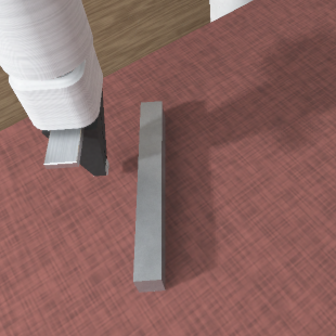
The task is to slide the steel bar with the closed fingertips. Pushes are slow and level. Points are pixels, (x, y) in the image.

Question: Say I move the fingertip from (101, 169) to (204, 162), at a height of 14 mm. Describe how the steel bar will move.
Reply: It slides, and turns clockwise by about 40° (seen from above).
